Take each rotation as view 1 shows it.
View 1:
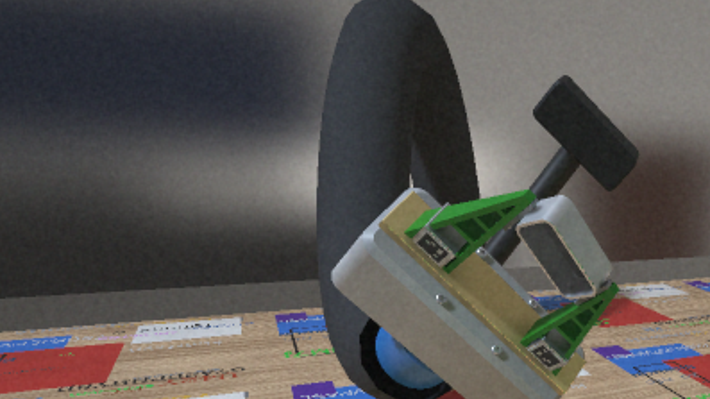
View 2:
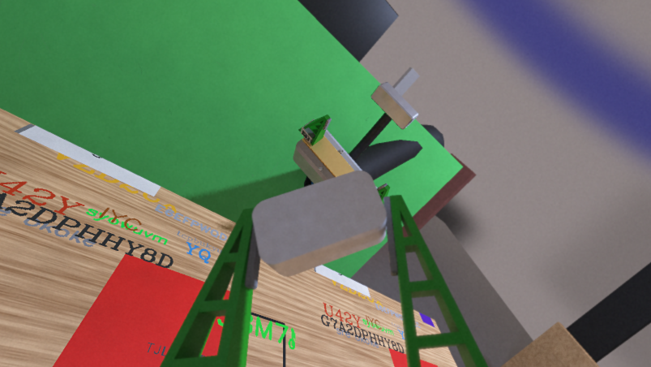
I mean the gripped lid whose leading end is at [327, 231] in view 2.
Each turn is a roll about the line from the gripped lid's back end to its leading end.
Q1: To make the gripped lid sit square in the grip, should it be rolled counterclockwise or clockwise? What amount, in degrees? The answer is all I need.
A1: counterclockwise, 16.0°
